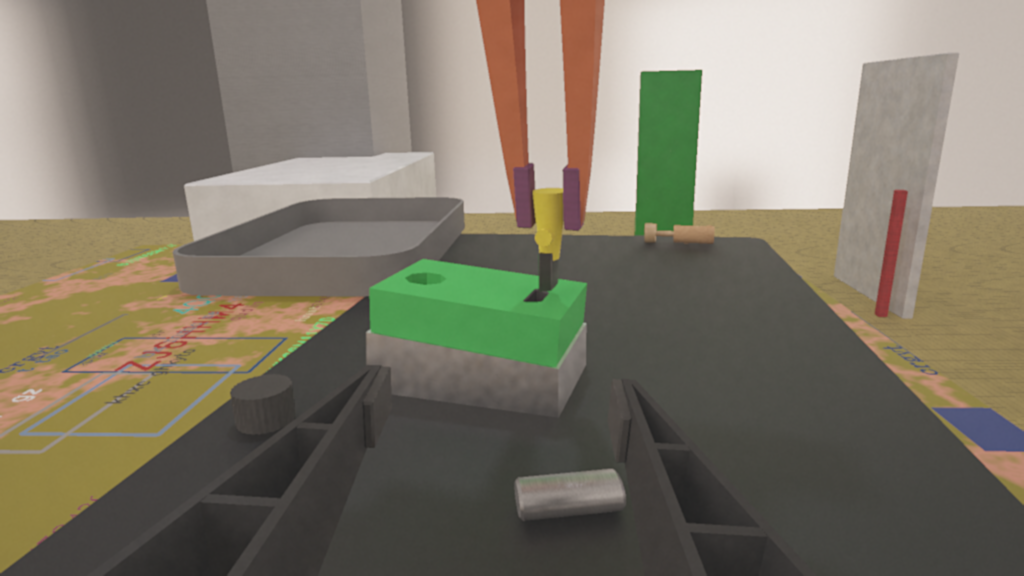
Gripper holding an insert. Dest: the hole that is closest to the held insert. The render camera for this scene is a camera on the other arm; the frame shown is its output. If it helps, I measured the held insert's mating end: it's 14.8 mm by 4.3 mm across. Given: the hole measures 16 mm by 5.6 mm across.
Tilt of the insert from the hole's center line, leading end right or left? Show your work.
Leading end at x=549, y=286
30 mm back along its center line: x=550, y=206
If it were straight, that would be at x=555, y=207
The difference has a component of 5.3 px left
At about 2.8 px/mm, that's 5.3 / 2.8 = 1.9 mm
Its tail end leans asin(1.9 / 30) = 4° that way, so its leading end points right
Answer: right
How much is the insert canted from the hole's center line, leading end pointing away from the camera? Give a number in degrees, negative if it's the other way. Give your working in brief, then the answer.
Leading end at x=549, y=286
30 mm back along its center line: x=550, y=206
If it were straight, that would be at x=555, y=207
The difference has a component of 0.3 px away from the camera
At about 0.52 px/mm, that's 0.3 / 0.52 = 0.6 mm
Its tail end leans asin(0.6 / 30) = 1° that way, so its leading end points toward the camera
Answer: -1
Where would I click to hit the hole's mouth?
x=537, y=295
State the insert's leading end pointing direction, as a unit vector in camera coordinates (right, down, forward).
[0.01, 0.96, 0.29]
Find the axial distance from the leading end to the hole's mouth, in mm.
3.8 mm
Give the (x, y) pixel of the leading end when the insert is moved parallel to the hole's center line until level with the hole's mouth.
x=548, y=296
